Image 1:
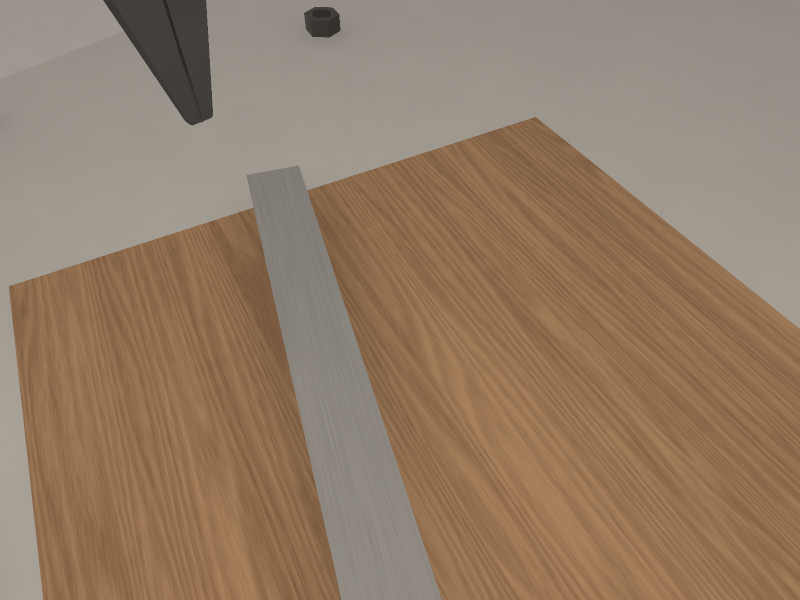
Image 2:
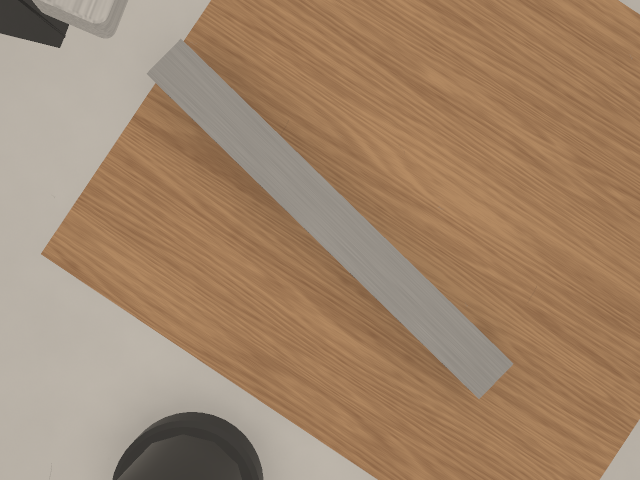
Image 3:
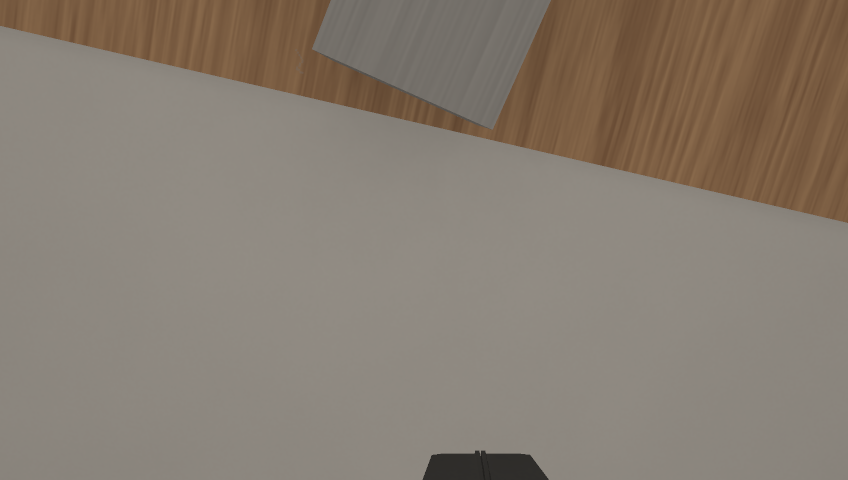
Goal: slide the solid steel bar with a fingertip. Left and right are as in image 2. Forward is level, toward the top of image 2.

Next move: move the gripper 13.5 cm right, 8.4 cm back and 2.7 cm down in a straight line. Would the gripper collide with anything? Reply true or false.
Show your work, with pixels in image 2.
Path of the gripper's tip: (60, 35) to (296, 186)
Height above the table: 3.3 cm to 0.6 cm
After 5.5 cm, a finger hits the solid steel bar at (153, 80).
Answer: true
